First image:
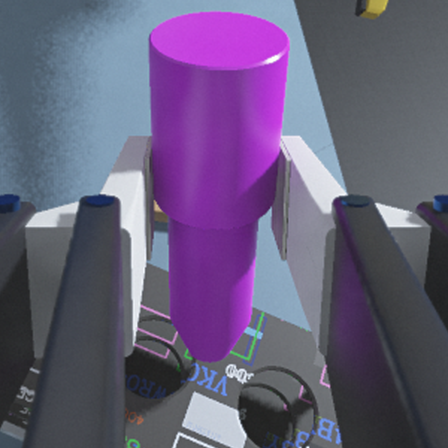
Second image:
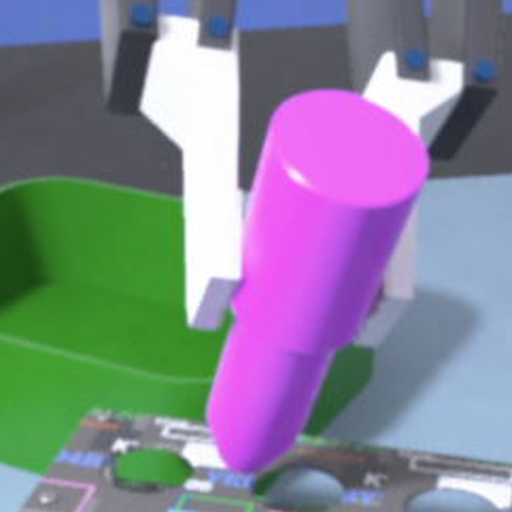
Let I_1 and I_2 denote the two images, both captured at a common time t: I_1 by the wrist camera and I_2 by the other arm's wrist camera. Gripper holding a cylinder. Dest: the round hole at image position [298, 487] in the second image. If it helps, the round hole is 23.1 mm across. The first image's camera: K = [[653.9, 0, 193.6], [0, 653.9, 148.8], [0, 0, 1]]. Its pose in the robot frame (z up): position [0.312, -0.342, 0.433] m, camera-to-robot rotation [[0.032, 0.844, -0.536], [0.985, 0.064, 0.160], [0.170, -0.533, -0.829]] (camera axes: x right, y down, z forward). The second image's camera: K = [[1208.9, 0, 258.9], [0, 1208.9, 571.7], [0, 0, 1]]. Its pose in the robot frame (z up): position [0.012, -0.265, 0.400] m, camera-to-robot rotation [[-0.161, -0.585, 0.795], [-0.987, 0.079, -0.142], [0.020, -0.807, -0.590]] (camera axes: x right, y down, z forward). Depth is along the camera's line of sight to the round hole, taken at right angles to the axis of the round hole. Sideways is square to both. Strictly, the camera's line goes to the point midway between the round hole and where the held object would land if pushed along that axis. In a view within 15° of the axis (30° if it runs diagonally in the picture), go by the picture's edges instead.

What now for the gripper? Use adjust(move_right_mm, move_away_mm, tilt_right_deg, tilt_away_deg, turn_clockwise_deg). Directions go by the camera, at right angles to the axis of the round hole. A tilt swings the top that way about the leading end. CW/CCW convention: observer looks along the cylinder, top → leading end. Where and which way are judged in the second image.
adjust(13.8, 3.3, -12, 23, 0)
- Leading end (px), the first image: (209, 344)
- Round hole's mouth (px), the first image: (154, 356)
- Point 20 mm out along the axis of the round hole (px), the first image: (163, 336)
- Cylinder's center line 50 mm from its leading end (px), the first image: (213, 203)
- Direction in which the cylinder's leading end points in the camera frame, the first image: [-0.01, 0.84, 0.55]
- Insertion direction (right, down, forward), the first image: [-0.17, 0.53, 0.83]
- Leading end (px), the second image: (242, 452)
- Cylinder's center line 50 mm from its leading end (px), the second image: (292, 311)
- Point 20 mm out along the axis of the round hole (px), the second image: (301, 416)
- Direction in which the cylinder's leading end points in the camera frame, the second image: [-0.22, 0.50, 0.84]
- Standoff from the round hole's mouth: 11.6 mm
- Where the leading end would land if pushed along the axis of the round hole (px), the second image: (242, 493)
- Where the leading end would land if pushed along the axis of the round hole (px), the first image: (201, 355)
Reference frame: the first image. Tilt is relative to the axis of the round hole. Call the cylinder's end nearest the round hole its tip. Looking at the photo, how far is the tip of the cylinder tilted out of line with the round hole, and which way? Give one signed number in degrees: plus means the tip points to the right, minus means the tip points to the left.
19°
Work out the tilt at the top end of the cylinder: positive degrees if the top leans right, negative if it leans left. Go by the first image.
-19°
